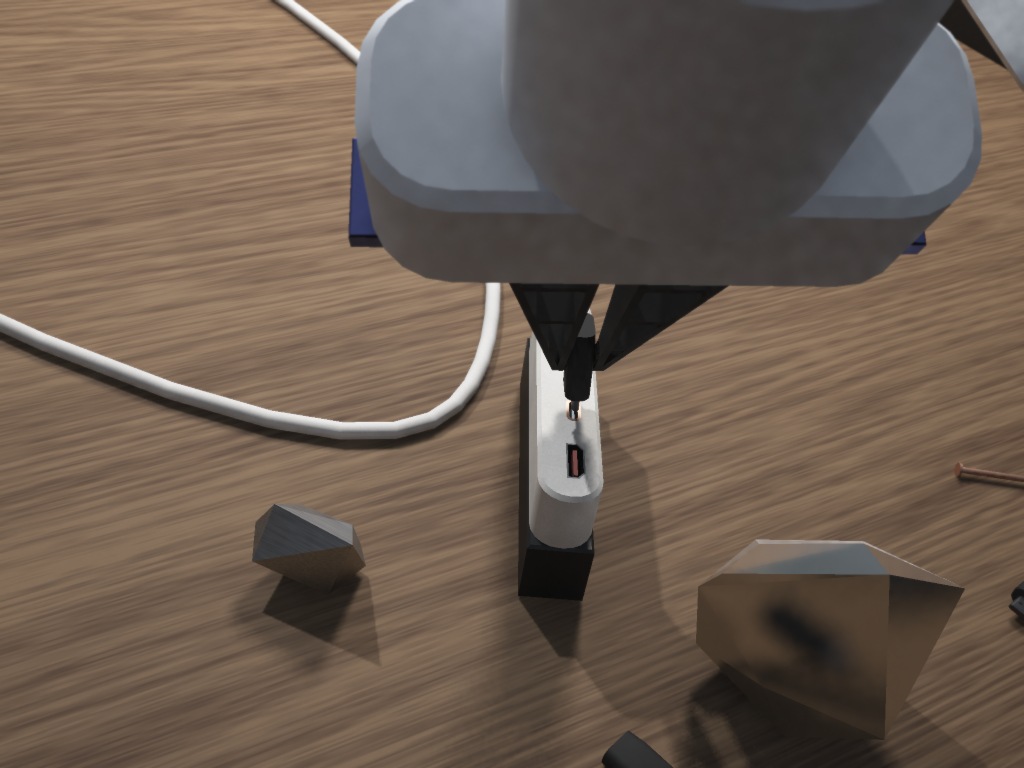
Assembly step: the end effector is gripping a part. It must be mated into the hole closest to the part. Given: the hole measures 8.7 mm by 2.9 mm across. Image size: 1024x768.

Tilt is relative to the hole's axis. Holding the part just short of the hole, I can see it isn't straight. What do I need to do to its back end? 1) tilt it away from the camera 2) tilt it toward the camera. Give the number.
1
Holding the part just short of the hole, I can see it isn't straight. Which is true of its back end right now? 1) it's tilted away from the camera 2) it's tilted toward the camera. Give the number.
2
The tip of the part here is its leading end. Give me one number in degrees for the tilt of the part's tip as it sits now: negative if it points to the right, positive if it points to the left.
-4°
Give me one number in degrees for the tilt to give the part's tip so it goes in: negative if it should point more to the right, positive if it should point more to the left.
+4°
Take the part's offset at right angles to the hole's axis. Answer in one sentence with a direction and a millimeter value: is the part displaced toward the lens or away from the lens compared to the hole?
It is displaced 1.8 mm away from the lens.
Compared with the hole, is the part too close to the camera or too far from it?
Too far
